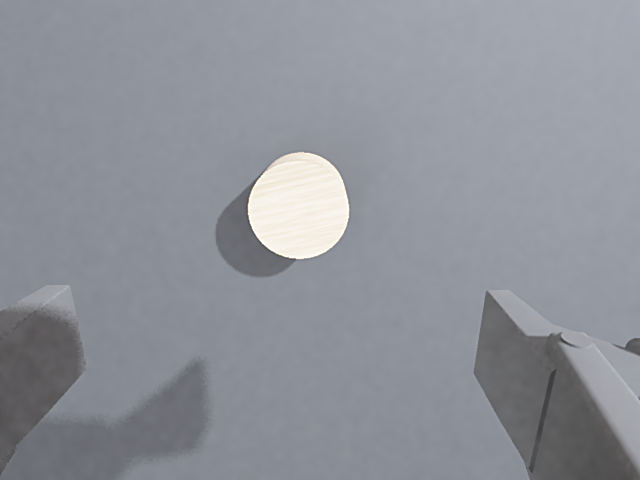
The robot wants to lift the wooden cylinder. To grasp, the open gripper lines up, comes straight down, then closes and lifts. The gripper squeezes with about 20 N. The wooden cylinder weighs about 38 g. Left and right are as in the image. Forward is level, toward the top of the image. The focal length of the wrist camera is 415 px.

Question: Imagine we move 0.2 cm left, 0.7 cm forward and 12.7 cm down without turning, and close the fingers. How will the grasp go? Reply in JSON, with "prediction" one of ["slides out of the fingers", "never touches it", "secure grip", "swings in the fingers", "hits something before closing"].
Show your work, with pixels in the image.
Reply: Open fingertips: (208, 189) and (390, 191)
Their height above the table: 1.9 cm
Way in: clear.
The fingers overlap it by 1.3 cm from their tips.
Width at the pads: 4.9 cm
Once gripped, the pads press on it head-on.
Weight: about 38 g
Center of mass: (300, 203), 0.7 cm horizontally from the middle of where it's gripped
The pads can hold that.
Answer: {"prediction": "secure grip"}
